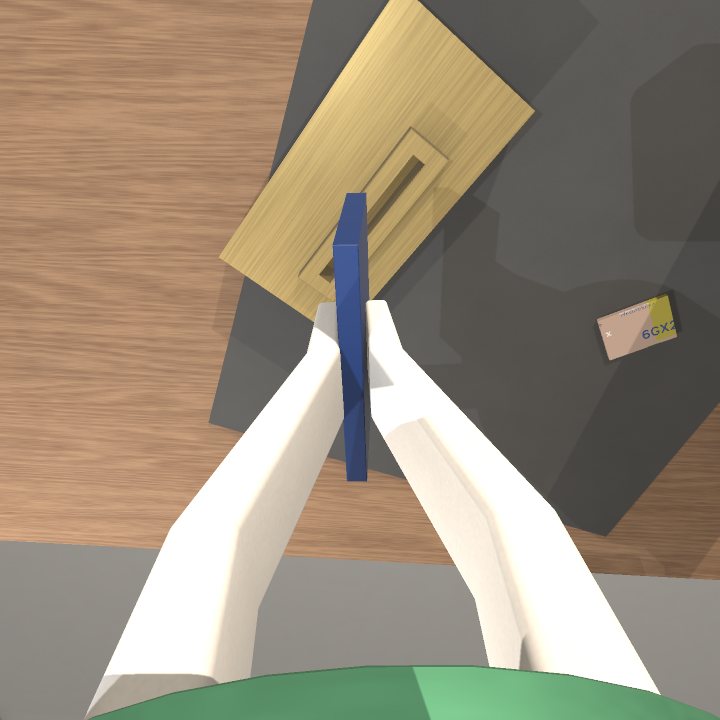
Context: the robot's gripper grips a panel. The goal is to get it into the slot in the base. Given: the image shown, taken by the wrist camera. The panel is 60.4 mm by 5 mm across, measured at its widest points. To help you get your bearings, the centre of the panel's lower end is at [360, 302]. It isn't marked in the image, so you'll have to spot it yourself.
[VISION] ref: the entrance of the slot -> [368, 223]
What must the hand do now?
Roll the panel 39 deg clockwise, as seen from its back end. Move the panel 1 mm right and 1 mm farther from the camera. Then guide it straight in.
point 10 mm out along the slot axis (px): [368, 231]
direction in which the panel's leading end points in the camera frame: [0.06, -0.51, 0.86]
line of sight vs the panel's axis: 25 deg
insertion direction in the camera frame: [0.05, -0.52, 0.85]
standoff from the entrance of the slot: 76 mm
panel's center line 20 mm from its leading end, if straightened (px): [357, 336]
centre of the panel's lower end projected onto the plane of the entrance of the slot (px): [367, 220]
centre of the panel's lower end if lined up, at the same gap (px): [362, 305]
